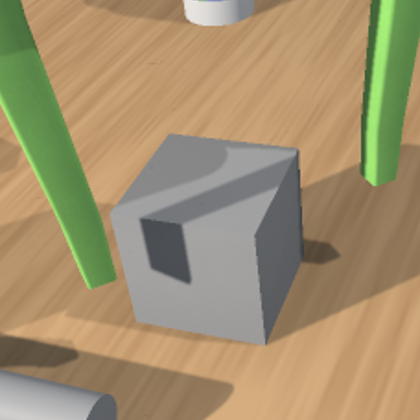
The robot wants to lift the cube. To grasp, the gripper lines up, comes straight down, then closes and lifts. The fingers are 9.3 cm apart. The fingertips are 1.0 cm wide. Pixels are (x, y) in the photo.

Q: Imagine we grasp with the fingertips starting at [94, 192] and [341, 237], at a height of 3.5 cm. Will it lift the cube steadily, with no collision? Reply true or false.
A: true
